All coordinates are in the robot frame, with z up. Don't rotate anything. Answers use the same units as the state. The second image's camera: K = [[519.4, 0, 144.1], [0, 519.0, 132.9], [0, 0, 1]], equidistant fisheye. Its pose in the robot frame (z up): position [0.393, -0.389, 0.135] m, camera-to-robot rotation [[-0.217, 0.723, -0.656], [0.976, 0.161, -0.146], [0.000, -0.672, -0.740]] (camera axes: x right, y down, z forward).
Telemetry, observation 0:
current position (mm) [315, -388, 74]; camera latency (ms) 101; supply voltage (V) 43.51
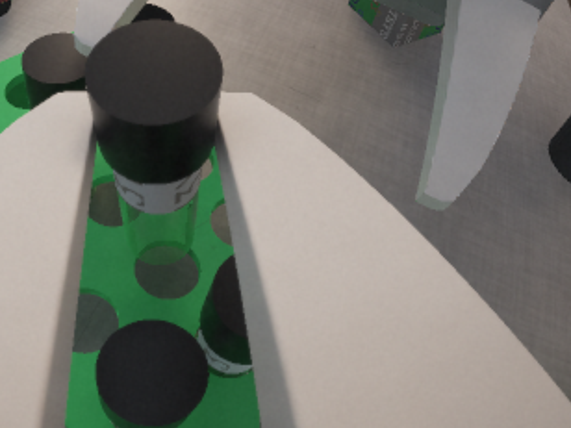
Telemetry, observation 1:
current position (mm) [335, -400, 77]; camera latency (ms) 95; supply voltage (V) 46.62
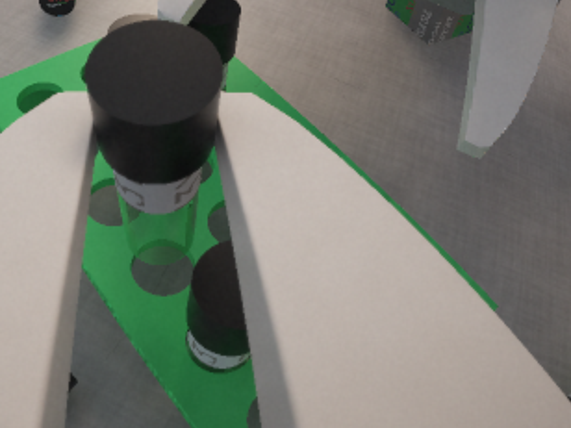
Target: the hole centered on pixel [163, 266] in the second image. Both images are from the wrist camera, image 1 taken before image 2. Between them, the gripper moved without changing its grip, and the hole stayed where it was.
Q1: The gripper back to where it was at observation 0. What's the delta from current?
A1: [-20, 12, -3]
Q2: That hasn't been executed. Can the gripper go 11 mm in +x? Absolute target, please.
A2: [346, -400, 77]
